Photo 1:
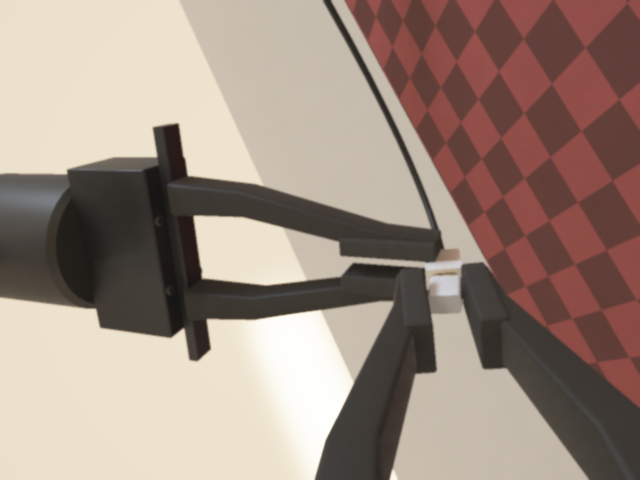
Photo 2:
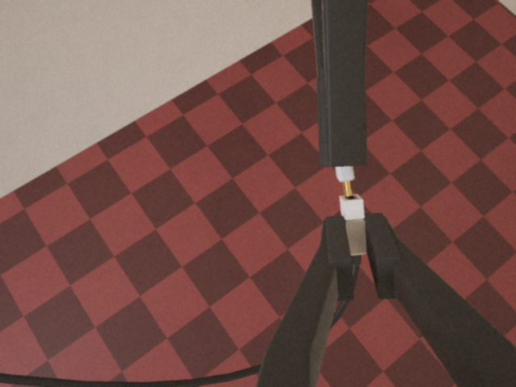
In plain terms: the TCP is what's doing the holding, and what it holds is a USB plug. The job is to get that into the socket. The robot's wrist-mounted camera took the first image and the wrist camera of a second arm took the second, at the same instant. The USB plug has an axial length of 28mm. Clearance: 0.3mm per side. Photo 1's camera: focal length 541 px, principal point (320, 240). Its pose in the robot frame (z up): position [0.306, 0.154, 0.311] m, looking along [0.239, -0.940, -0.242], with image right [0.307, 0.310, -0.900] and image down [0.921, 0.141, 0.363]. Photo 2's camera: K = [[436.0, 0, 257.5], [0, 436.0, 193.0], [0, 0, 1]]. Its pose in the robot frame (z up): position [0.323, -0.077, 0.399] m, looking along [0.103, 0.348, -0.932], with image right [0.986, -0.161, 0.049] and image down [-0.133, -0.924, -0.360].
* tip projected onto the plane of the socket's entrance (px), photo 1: (446, 276)
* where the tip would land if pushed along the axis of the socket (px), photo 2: (348, 197)
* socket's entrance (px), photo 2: (350, 197)
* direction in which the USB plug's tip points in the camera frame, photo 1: [0.25, -0.24, 0.94]

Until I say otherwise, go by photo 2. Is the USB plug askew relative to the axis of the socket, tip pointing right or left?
right

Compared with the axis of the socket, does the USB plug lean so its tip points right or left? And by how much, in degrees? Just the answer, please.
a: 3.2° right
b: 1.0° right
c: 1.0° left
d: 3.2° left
a
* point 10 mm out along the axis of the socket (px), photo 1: (445, 289)
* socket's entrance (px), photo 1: (444, 278)
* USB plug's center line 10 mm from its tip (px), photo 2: (344, 171)
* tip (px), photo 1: (446, 277)

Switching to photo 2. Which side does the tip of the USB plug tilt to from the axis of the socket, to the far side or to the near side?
far side

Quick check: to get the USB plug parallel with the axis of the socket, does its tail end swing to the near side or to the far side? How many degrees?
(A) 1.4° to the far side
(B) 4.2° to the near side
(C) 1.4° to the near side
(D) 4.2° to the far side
D
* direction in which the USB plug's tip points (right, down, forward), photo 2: [0.18, 0.96, 0.22]
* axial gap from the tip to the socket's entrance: 1.4 mm
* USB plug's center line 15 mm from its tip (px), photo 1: (445, 291)
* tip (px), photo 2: (347, 194)

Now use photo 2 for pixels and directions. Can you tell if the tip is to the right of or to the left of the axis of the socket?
left

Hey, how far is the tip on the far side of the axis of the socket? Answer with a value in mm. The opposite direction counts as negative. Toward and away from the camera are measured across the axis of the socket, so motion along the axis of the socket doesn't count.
0.6

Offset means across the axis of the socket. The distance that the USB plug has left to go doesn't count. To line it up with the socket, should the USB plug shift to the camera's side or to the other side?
the camera's side

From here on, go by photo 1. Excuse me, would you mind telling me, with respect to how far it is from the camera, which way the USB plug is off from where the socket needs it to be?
Too near the camera

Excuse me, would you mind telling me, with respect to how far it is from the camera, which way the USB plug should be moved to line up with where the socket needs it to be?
Farther from the camera
